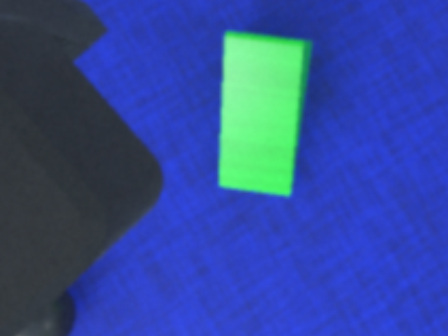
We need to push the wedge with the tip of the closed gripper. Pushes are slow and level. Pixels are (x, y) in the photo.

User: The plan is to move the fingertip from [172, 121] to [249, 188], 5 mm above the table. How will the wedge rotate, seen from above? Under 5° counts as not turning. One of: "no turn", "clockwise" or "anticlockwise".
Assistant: anticlockwise
